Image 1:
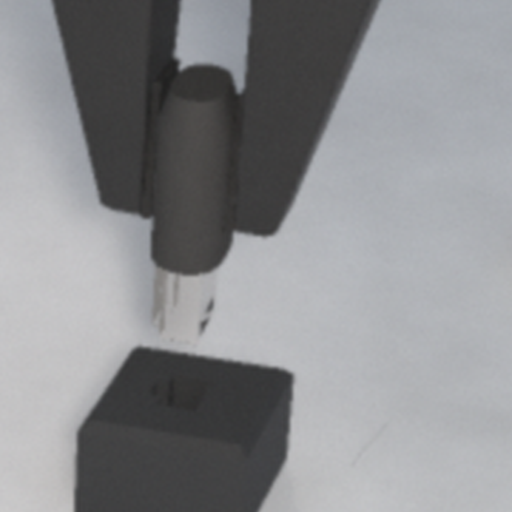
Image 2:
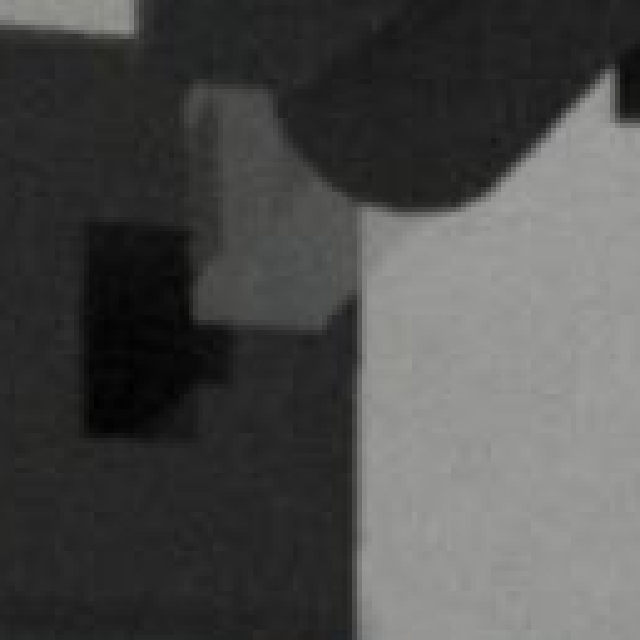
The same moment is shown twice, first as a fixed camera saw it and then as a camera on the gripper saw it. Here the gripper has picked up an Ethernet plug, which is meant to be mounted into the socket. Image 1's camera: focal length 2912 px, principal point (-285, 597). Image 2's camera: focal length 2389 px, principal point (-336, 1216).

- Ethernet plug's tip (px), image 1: (187, 324)
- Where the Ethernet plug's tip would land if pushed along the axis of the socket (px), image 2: (141, 311)
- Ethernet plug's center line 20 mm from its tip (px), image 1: (193, 224)
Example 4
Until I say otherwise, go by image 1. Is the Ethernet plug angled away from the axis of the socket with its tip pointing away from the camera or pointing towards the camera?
Away
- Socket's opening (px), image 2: (141, 332)
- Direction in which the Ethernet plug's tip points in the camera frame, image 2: [-0.17, 0.11, 0.98]
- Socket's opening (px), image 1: (184, 392)
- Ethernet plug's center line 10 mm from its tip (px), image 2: (340, 103)
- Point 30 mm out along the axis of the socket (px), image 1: (194, 233)
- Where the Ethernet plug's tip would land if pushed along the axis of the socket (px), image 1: (182, 395)
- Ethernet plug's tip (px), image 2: (250, 217)
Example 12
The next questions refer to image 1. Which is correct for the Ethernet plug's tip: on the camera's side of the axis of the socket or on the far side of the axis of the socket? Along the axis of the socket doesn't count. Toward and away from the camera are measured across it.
Camera's side
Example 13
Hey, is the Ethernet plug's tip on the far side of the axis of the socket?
No
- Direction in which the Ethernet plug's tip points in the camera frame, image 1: [0.05, 0.77, 0.63]
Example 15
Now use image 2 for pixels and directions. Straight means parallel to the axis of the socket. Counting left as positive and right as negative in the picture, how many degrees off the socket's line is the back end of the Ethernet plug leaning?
2°
